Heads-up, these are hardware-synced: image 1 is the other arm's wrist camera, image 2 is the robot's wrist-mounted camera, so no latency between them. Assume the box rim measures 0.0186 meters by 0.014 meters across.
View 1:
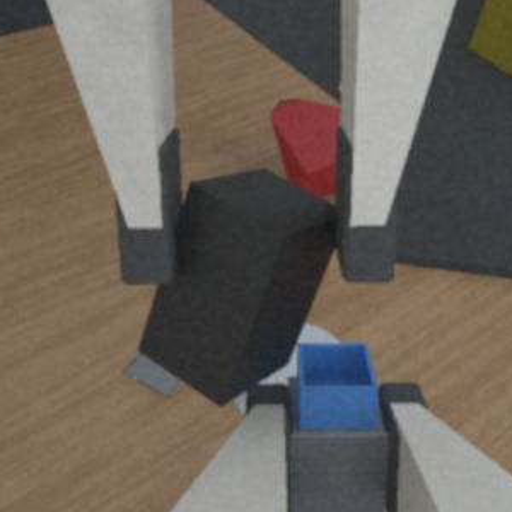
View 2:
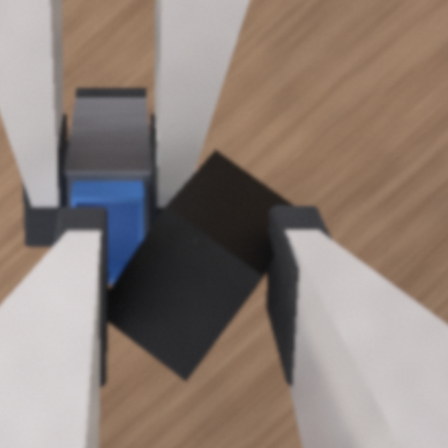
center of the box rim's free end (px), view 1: [335, 364]
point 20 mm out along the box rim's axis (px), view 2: [105, 292]
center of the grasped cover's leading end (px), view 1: [215, 359]

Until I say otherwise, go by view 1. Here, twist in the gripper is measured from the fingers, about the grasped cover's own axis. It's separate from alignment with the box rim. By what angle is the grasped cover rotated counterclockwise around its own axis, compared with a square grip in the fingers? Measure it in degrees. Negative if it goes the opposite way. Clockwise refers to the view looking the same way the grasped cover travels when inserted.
-32
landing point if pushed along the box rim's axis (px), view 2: [221, 214]

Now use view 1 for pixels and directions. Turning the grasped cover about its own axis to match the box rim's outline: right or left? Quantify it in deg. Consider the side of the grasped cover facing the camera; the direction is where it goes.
right, 31°

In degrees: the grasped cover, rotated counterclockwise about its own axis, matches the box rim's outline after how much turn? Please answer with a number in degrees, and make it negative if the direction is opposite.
31

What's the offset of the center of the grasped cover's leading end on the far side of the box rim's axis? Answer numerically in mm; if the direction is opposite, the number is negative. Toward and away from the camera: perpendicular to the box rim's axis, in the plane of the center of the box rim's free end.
-5.7

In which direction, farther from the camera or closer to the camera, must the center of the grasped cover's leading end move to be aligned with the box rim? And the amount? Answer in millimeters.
farther, 5.7 mm
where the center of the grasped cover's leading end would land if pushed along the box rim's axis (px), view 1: [216, 380]

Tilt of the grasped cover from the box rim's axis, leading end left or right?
left
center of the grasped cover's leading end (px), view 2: [223, 223]
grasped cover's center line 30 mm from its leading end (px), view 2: [180, 288]

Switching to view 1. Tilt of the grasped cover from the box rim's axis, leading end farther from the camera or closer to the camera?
farther

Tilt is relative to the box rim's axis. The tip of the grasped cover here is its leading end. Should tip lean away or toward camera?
toward

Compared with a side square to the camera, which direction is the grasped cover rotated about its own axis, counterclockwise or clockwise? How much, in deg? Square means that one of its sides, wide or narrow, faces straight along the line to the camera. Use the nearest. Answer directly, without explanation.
clockwise, 25°
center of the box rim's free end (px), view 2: [107, 241]
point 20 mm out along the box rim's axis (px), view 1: [337, 266]
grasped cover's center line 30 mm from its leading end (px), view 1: [268, 212]
